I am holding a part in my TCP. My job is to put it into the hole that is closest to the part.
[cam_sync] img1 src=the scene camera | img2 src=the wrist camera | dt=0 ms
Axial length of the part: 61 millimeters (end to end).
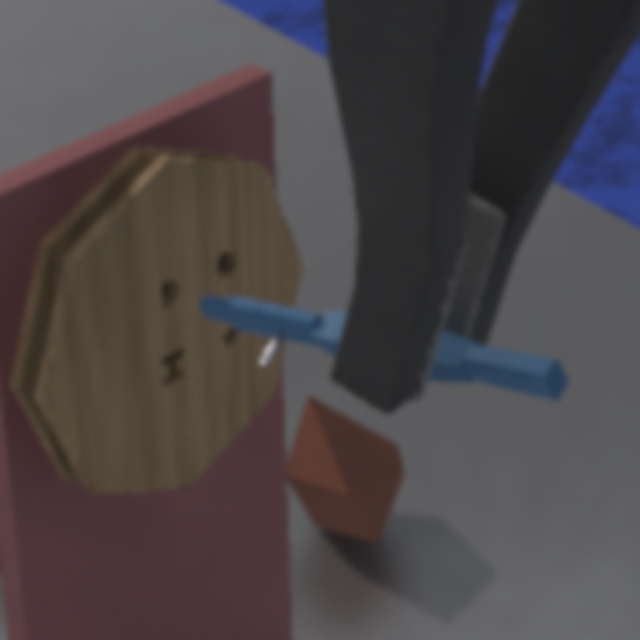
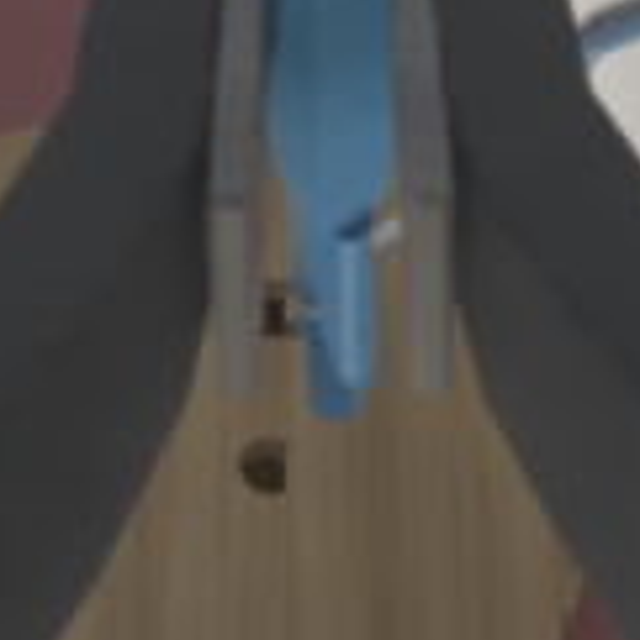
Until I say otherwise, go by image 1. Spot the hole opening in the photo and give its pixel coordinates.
(168, 293)

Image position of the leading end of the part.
(205, 307)

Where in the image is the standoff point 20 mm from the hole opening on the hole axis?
(263, 332)

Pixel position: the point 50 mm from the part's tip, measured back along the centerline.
(489, 366)

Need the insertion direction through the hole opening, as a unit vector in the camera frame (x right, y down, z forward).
[-0.69, -0.34, 0.63]

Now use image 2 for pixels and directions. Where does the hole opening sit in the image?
(270, 465)

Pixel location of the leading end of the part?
(335, 397)

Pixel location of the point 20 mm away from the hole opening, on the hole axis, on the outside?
(294, 273)

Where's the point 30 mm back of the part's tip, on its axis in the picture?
(330, 111)

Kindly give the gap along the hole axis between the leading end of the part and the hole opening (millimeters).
11.6 mm

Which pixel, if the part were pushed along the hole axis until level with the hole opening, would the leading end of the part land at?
(319, 505)

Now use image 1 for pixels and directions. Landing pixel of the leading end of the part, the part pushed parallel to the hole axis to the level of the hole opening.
(151, 285)

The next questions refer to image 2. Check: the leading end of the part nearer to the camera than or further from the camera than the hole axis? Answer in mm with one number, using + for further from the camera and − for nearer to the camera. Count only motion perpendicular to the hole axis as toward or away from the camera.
-2.3

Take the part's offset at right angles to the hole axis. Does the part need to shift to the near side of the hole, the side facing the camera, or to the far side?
far

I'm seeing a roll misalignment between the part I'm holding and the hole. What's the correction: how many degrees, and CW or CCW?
32° CW

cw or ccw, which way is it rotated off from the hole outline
ccw

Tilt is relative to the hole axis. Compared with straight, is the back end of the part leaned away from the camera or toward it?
Toward the camera

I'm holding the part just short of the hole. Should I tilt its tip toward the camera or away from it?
Toward the camera.

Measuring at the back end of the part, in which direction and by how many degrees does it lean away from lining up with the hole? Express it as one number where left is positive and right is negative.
+5°

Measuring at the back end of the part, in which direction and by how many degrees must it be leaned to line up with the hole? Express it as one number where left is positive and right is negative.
-5°

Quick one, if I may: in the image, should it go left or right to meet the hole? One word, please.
left

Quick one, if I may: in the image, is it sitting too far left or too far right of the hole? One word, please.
right

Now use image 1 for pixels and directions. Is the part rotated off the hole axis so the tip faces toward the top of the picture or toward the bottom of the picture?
down

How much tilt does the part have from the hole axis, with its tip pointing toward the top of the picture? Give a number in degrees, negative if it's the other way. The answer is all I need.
-8
